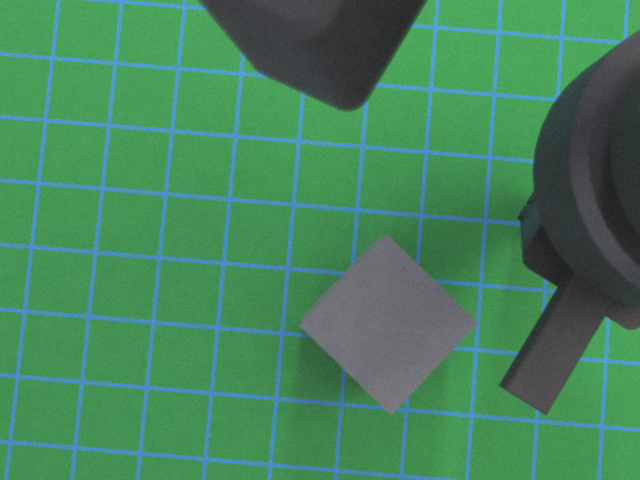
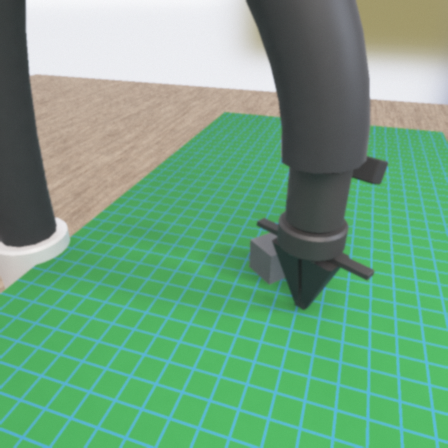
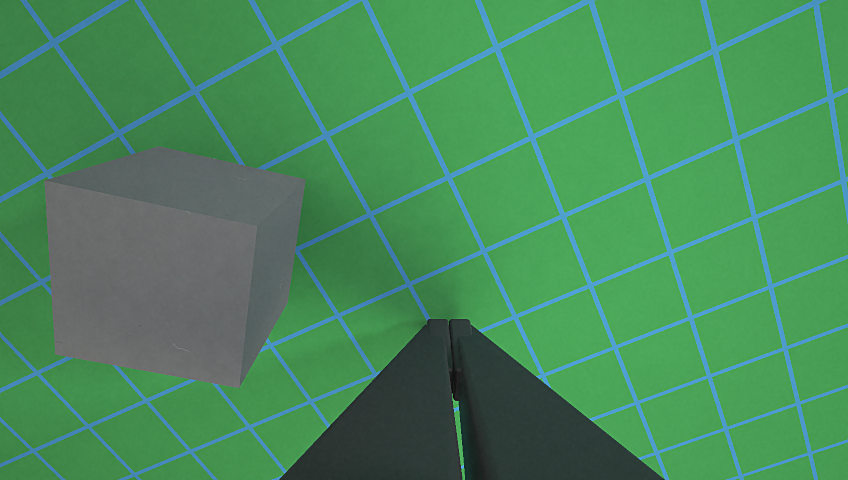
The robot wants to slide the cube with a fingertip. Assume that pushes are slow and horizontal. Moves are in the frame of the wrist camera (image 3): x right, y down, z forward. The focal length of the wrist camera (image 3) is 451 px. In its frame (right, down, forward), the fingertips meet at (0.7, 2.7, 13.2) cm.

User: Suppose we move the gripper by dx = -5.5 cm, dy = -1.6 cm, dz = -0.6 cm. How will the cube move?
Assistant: It slides, and turns clockwise by about 40° (seen from above).

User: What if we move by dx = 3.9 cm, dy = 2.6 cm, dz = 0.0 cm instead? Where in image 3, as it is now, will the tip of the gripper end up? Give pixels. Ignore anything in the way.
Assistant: (580, 422)

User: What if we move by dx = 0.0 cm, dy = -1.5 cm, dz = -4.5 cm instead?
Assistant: (460, 305)

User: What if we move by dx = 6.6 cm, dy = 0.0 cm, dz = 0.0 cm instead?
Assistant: (675, 332)

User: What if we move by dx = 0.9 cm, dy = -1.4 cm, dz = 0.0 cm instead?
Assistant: (478, 285)

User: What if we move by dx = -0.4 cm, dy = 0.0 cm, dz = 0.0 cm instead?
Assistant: (434, 334)
